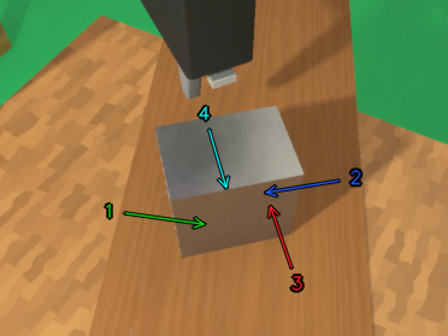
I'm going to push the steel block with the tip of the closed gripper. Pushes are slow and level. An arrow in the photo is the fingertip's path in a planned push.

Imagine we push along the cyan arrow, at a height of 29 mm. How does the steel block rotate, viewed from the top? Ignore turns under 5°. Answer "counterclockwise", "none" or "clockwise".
none
